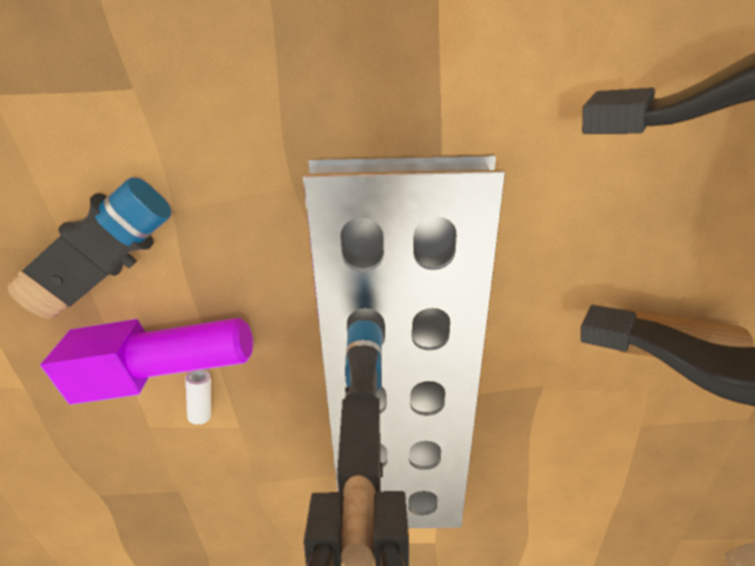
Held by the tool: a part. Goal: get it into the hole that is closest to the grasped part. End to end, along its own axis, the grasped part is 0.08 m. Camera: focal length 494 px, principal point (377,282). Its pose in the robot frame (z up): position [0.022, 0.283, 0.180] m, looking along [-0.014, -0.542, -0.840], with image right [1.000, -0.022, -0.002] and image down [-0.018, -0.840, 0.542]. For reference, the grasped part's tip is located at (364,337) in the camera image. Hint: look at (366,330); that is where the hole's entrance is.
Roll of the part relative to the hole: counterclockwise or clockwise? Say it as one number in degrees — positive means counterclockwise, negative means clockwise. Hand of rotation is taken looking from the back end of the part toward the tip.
0
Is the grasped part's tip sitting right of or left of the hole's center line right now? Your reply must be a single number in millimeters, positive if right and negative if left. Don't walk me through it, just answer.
-0.4
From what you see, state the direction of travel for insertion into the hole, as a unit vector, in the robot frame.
[0.00, 0.00, -1.00]
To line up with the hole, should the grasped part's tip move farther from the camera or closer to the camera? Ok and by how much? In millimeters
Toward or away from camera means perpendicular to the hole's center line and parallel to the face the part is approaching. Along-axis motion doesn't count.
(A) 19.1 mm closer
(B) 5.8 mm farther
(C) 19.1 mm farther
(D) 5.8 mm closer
B
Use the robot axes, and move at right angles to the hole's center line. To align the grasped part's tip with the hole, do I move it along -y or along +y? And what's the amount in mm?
5.8 mm -y
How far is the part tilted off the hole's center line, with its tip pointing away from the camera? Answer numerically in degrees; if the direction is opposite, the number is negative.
-8
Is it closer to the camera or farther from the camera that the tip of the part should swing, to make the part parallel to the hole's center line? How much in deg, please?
8 degrees farther
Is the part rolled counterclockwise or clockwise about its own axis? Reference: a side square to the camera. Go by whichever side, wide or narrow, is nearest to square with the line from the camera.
Counterclockwise
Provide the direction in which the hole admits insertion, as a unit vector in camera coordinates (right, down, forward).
[0.00, -0.54, 0.84]
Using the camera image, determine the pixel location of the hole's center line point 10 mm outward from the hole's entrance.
(365,346)
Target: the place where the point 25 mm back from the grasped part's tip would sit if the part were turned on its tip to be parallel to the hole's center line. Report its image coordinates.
(363,383)
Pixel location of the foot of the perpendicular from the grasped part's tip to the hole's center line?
(365,349)
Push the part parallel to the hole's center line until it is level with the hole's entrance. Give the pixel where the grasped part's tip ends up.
(365,319)
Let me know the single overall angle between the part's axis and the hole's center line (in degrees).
8
